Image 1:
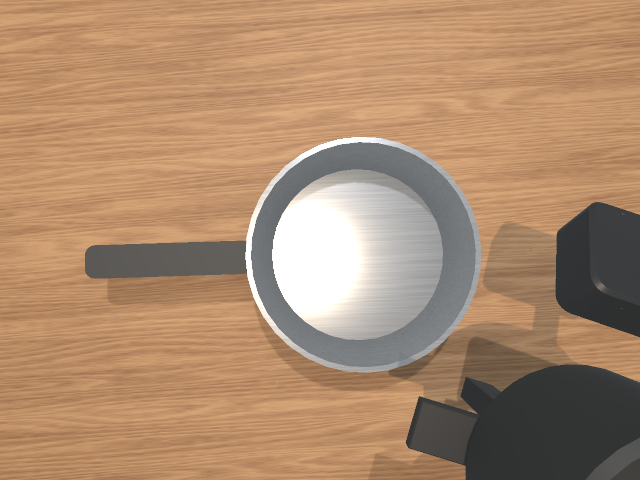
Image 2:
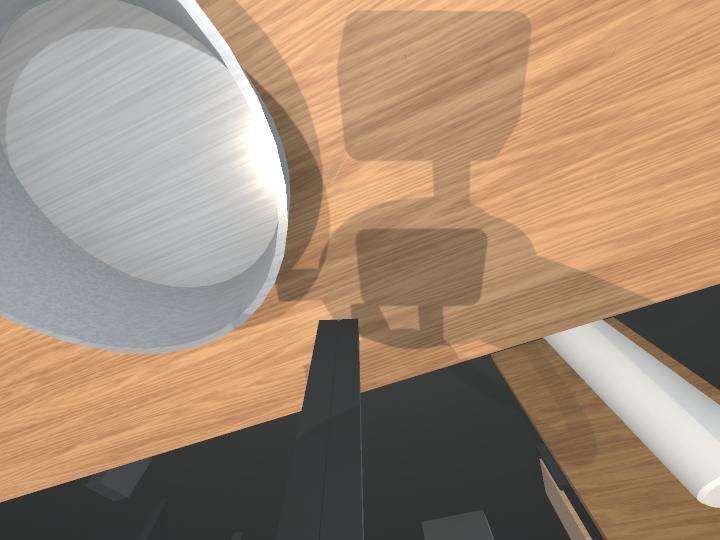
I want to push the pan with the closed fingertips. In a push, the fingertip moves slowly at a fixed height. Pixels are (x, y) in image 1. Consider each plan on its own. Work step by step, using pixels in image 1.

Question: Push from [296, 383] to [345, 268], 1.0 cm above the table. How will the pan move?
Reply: Center of mass: [349, 254]
Looking along the push, its line passes 0.2 cm right of the center of mass.
That leaves almost no lever to turn it.
Answer: It slides along with almost no turn.

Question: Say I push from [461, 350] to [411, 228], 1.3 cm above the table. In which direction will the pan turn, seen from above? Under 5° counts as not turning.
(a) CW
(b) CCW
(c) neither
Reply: Center of mass: [349, 254]
Looking along the push, its line passes 4.9 cm right of the center of mass.
Pushing on the right turns it counterclockwise.
Answer: b

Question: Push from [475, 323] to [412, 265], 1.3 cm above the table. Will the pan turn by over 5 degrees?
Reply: Center of mass: [349, 254]
Looking along the push, its line passes 2.6 cm right of the center of mass.
Pushing on the right turns it counterclockwise.
Answer: Yes

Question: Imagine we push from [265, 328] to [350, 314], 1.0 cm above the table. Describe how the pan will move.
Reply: Center of mass: [349, 254]
Looking along the push, its line passes 4.3 cm right of the center of mass.
Pushing on the right turns it counterclockwise.
Answer: It slides, and turns counterclockwise by about 30° (seen from above).

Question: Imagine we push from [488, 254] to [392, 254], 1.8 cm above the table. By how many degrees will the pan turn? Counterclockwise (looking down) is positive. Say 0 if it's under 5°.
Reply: Center of mass: [349, 254]
The line of the push goes through the center of mass.
That leaves almost no lever to turn it.
Answer: 0

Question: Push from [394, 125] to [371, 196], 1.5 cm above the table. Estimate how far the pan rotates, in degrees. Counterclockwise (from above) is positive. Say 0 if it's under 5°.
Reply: Center of mass: [349, 254]
Looking along the push, its line passes 0.2 cm left of the center of mass.
That leaves almost no lever to turn it.
Answer: 0

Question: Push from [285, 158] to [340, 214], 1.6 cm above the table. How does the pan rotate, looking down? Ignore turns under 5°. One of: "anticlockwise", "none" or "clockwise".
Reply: Center of mass: [349, 254]
Looking along the push, its line passes 1.6 cm left of the center of mass.
Pushing on the left turns it clockwise.
Answer: clockwise

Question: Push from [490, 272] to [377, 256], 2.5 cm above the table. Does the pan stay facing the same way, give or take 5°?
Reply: Center of mass: [349, 254]
Looking along the push, its line passes 0.1 cm right of the center of mass.
That leaves almost no lever to turn it.
Answer: Yes.
